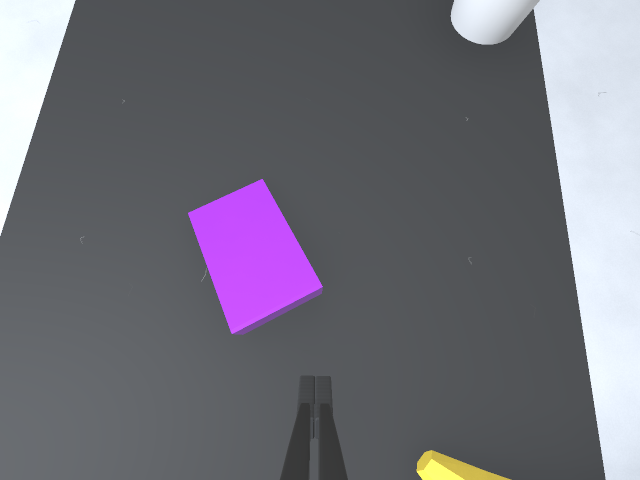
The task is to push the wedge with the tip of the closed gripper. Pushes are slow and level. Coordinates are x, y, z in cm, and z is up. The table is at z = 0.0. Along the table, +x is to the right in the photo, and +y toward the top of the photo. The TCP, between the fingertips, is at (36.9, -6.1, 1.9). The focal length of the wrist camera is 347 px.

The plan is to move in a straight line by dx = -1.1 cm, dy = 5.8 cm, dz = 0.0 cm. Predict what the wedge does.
It slides, and turns counterclockwise by about 20° (seen from above).
